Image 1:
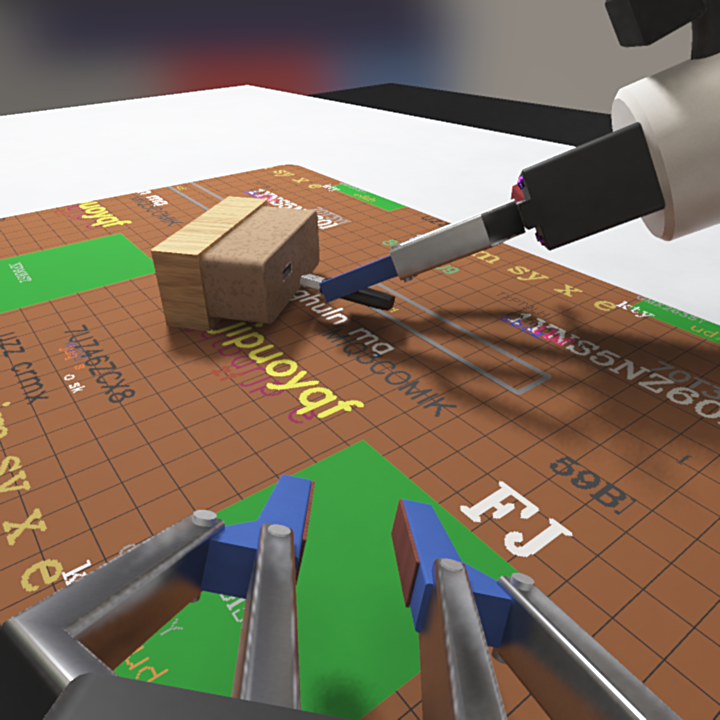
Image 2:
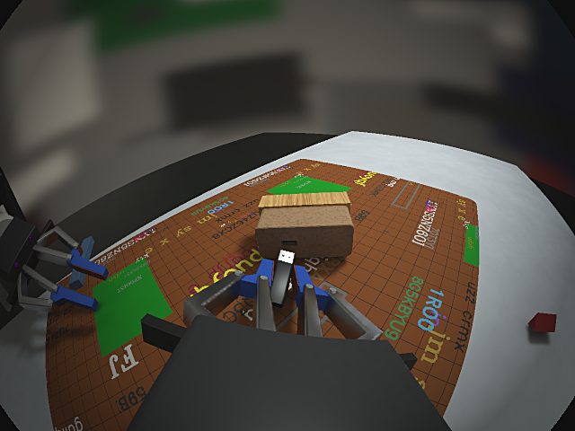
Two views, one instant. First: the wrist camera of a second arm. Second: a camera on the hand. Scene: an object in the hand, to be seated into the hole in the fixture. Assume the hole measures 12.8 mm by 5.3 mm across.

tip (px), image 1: [304, 279]
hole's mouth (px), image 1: [286, 271]
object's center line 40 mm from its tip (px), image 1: [374, 298]
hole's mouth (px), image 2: [289, 242]
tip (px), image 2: [287, 253]
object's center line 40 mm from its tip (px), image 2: [276, 293]
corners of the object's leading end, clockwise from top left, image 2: [280, 249], [294, 253], [293, 256], [279, 252]
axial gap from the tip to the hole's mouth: 10 mm
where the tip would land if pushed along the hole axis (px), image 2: [288, 245]
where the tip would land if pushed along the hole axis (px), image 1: [286, 277]
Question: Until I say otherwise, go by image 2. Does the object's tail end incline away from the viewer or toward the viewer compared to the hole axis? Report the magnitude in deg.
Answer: away, 8 degrees
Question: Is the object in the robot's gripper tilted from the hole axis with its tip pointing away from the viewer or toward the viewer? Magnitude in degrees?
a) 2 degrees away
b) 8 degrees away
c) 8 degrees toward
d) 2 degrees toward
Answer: c
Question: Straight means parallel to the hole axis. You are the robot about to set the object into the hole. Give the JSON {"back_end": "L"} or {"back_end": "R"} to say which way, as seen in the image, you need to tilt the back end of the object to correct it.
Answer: {"back_end": "R"}
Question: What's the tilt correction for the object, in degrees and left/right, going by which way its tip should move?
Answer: 5° left
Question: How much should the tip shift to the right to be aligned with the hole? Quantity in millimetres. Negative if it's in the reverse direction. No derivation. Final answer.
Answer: 1
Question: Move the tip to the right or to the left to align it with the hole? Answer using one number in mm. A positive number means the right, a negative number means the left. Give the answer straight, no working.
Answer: 1
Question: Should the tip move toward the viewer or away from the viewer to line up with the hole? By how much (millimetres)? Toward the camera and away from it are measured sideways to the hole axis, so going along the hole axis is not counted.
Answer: toward, 3 mm
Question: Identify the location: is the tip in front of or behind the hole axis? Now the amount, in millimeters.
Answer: behind, 3 mm
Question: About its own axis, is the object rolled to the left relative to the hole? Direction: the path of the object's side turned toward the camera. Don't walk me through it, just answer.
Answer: no
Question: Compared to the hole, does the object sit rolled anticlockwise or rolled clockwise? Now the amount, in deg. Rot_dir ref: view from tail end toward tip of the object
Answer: clockwise, 18 degrees
